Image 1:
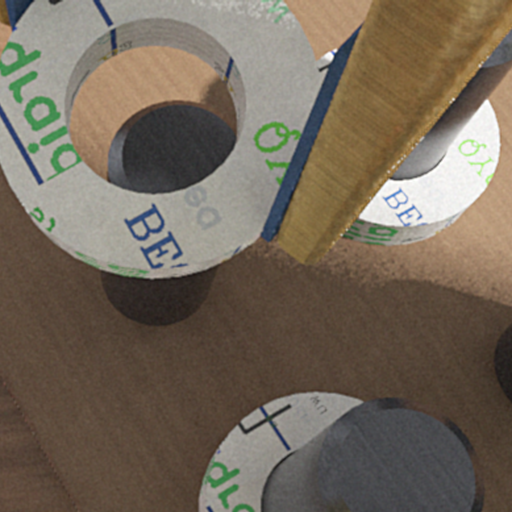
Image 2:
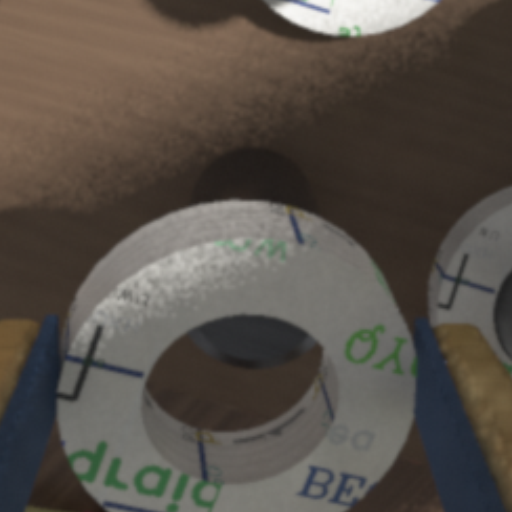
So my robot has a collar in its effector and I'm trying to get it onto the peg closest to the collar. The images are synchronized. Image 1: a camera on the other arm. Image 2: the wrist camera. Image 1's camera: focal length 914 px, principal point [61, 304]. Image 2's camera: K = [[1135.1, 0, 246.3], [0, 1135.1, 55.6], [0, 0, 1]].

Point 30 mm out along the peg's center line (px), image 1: [209, 31]
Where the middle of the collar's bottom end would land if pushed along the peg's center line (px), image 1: [147, 163]
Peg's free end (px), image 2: [256, 294]
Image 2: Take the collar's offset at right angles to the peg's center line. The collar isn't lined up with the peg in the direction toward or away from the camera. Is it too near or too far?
Too far
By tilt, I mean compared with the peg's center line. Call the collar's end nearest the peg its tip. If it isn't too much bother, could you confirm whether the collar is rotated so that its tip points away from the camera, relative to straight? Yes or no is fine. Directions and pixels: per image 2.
No
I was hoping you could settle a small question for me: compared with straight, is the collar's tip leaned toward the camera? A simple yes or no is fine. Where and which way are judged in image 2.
Yes
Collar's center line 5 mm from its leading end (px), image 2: [236, 377]
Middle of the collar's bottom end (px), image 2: [232, 353]
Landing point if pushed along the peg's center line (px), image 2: [232, 325]
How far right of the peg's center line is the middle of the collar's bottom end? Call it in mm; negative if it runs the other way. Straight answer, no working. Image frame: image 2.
-3
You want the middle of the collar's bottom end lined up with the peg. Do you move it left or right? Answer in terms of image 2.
Right
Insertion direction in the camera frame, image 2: [0.00, -0.10, 1.00]
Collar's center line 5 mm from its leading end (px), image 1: [153, 116]
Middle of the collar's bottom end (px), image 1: [153, 127]
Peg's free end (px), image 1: [181, 157]
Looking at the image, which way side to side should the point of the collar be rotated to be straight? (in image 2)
Right
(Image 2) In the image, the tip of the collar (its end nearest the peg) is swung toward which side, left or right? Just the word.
left
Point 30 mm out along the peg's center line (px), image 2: [259, 383]
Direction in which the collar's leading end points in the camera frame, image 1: [0.08, 0.09, 0.99]
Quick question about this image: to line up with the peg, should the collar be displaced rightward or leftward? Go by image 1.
It should be displaced rightward.
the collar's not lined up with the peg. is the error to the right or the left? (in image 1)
to the left
